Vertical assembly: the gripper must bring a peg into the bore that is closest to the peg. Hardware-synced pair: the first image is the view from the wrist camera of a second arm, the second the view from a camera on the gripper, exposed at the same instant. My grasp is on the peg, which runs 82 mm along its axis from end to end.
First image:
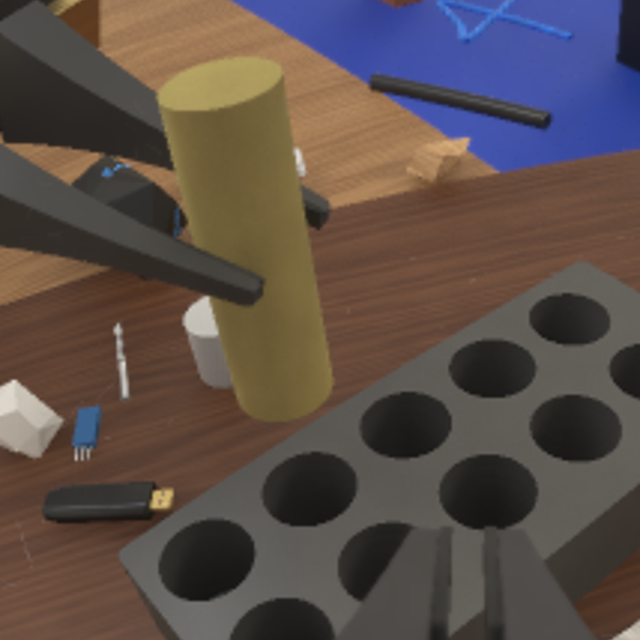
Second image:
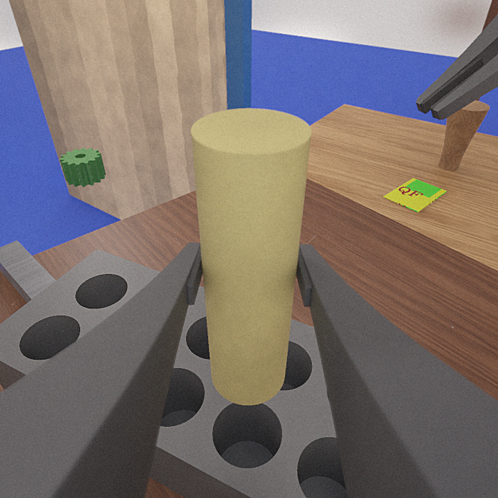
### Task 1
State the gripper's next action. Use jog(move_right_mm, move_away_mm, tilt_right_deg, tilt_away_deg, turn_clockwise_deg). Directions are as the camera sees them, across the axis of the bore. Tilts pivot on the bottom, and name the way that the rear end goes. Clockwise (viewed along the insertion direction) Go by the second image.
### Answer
jog(-0.2, 0.0, 0, 0, 0)

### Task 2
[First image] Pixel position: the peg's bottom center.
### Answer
(284, 386)

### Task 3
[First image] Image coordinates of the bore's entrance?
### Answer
(309, 488)

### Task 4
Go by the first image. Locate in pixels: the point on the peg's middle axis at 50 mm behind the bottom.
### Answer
(247, 218)

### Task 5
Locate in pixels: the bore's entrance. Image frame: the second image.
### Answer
(247, 431)

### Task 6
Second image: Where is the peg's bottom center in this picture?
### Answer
(248, 371)

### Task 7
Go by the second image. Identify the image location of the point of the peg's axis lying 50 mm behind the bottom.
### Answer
(249, 252)

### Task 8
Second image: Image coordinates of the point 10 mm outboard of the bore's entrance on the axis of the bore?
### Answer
(247, 418)

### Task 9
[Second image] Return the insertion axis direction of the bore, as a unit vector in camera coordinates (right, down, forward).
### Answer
[0.00, 0.79, 0.62]

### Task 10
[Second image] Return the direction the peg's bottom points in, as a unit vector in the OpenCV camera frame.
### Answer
[-0.01, 0.79, 0.62]

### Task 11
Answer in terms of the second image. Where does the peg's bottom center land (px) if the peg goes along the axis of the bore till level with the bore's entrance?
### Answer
(247, 431)

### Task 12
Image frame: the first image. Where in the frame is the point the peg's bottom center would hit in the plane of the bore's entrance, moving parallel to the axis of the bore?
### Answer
(309, 488)
